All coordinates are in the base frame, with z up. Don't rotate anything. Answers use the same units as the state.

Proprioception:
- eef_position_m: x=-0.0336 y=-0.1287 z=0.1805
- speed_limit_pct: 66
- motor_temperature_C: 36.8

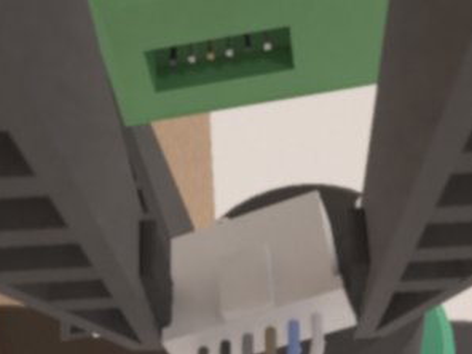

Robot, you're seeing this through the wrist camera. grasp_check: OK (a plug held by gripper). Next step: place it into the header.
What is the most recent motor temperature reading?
36.8 C
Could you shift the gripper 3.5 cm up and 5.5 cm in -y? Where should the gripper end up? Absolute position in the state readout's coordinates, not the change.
x=-0.0336 y=-0.1837 z=0.2155
